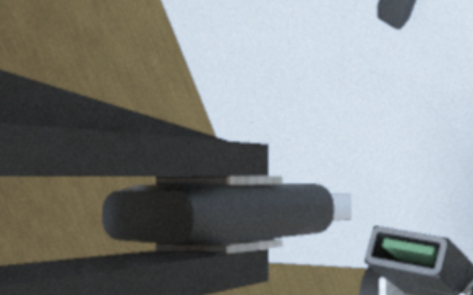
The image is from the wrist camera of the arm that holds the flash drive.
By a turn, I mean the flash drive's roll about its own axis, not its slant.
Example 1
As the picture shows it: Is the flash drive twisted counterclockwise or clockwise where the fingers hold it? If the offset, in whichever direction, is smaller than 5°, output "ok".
ok

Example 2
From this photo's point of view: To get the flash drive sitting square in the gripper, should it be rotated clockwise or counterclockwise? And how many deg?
0.0°
